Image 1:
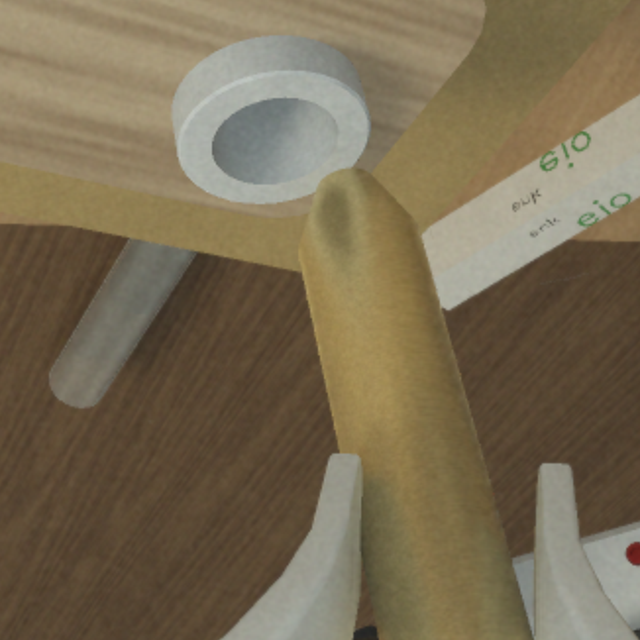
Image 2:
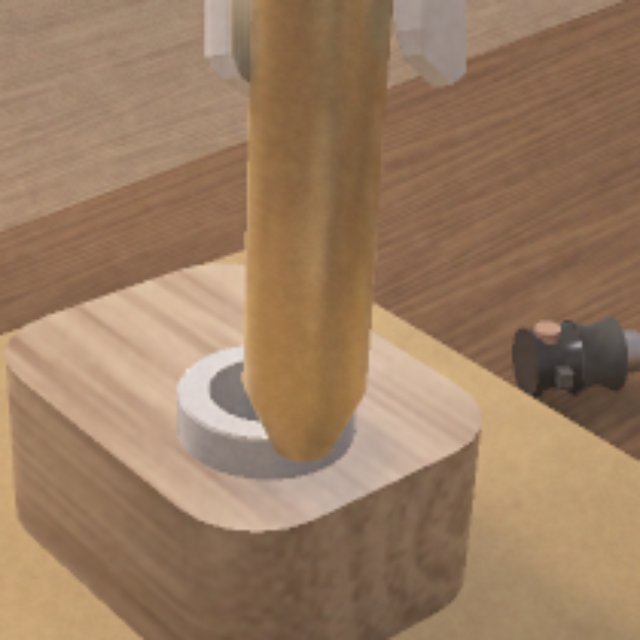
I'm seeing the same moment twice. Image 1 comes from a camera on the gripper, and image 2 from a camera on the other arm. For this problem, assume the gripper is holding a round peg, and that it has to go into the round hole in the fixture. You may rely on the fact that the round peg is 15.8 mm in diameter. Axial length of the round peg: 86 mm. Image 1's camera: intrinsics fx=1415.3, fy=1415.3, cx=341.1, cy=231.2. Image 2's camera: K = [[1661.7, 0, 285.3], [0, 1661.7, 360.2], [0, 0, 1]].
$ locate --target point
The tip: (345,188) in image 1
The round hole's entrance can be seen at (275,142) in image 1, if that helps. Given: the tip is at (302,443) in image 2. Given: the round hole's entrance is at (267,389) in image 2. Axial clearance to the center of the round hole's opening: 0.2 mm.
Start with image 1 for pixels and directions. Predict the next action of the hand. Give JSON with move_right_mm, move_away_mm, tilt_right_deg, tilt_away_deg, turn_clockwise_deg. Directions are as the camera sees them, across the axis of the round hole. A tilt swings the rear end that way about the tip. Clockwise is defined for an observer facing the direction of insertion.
{"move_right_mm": -7.5, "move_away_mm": -11.8, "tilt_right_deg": 0, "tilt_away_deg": 0, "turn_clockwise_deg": 0}
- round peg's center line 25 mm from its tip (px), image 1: (383,344)
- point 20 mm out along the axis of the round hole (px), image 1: (302,269)
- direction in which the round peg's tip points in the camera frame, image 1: [-0.18, -0.78, 0.60]
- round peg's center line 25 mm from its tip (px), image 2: (309,275)
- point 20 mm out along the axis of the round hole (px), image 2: (271,260)
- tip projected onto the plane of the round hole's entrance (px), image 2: (302,444)
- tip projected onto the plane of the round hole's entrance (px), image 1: (345,187)

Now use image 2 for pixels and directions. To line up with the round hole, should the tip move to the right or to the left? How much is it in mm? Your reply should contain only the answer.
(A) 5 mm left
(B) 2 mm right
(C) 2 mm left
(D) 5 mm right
A

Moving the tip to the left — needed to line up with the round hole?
yes

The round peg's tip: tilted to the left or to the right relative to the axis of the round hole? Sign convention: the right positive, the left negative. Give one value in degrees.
0
